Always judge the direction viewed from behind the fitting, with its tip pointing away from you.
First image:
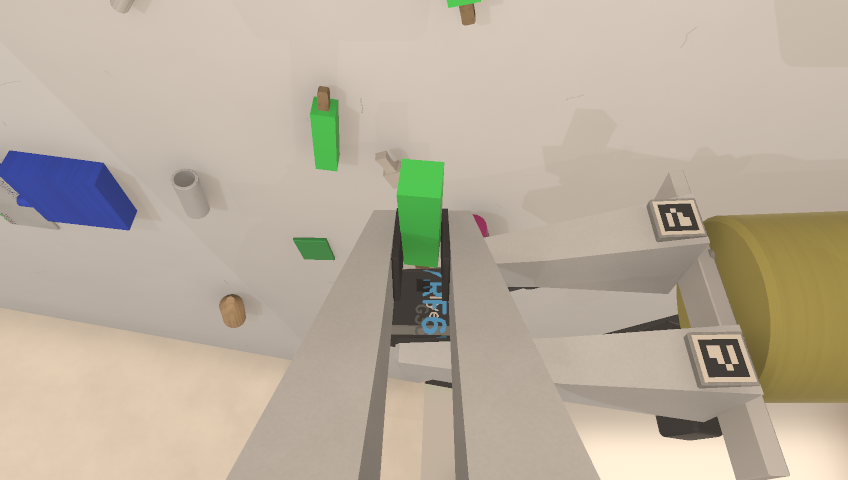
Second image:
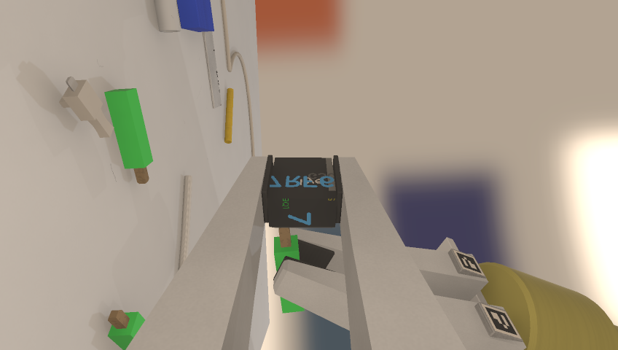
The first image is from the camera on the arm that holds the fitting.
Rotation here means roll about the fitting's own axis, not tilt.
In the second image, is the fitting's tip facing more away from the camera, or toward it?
Toward

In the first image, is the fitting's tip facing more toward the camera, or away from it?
Away
